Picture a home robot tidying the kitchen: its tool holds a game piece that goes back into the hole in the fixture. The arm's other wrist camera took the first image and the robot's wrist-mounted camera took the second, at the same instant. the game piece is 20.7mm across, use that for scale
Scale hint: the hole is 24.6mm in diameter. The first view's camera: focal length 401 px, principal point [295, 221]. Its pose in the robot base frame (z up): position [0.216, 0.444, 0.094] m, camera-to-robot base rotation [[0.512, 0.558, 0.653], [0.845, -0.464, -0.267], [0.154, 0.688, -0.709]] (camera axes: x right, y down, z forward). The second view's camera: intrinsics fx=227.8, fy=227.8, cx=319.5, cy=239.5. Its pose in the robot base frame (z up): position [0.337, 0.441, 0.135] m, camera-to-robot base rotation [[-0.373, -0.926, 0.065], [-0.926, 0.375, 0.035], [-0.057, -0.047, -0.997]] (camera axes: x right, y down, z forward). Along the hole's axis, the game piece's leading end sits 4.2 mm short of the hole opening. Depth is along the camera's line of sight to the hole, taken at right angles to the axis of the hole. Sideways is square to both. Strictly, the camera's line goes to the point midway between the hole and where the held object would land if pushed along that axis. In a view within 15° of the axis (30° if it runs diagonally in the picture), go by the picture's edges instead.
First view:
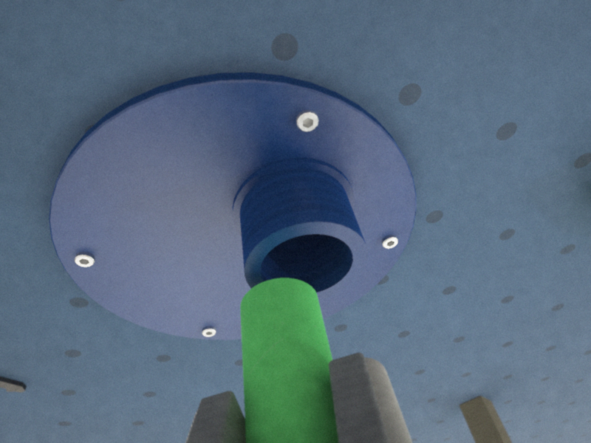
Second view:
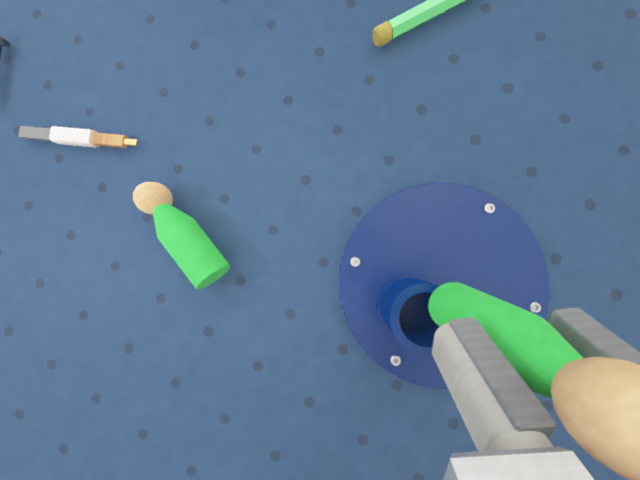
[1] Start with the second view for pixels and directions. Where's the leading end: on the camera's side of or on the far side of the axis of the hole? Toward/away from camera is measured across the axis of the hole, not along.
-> far side
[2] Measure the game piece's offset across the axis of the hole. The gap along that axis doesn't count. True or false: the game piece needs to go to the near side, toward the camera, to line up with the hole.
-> True
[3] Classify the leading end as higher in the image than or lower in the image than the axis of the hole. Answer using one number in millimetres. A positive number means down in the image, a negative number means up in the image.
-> -11.0
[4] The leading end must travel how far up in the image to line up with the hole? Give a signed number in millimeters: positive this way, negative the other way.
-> -11.0
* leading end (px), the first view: [279, 303]
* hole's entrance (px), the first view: [307, 267]
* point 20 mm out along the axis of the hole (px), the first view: [322, 335]
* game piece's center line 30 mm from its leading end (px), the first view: [295, 415]
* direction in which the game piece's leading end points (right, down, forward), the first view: [-0.14, -0.62, 0.77]
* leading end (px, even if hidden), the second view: [452, 305]
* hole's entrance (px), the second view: [426, 319]
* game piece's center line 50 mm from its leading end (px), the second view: [575, 383]
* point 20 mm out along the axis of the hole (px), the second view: [449, 336]
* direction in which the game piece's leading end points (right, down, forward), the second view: [0.06, -0.04, 1.00]
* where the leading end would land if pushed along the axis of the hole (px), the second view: [447, 303]
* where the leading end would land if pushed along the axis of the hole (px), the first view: [277, 290]
